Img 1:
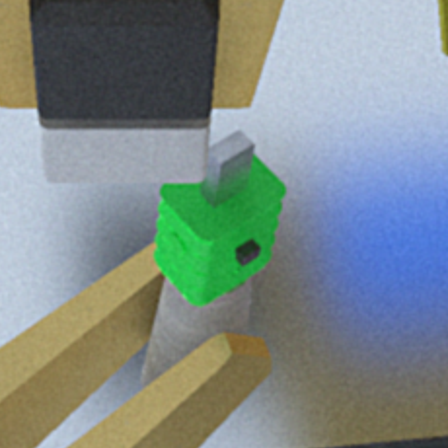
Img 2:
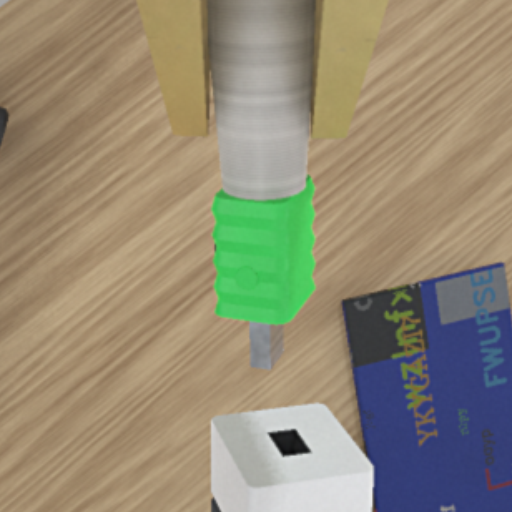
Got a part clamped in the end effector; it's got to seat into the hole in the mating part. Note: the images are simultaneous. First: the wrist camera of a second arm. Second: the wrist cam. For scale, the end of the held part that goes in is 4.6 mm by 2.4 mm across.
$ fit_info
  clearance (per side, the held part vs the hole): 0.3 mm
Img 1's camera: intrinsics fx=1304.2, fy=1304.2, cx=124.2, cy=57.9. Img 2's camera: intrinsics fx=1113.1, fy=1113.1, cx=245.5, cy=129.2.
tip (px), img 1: [230, 146]
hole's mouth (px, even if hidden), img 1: [124, 125]
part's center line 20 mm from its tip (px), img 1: [212, 256]
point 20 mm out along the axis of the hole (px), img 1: [124, 233]
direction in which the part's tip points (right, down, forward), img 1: [0.04, -0.67, -0.74]
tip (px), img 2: [267, 359]
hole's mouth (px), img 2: [289, 442]
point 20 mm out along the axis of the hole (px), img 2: [293, 263]
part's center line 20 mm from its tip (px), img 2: [264, 194]
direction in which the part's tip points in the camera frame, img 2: [0.02, 0.96, 0.27]
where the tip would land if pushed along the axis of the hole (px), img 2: [266, 397]
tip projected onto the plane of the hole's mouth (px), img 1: [233, 118]
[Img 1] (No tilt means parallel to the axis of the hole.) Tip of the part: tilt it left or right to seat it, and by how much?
Left by 2.2°
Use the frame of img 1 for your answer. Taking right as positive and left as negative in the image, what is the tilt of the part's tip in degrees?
2.2°
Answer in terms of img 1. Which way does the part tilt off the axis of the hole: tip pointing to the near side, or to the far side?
far side
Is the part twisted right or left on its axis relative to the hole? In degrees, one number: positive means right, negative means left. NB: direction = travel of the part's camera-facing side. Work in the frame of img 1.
37.0
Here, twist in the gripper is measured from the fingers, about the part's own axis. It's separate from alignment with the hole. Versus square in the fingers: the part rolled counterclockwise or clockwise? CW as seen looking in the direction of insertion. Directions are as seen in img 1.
clockwise
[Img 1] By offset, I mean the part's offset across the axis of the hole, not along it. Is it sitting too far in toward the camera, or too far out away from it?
Too far out away from it
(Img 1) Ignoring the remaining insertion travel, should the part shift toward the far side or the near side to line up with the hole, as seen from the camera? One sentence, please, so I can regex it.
It should shift toward the near side.
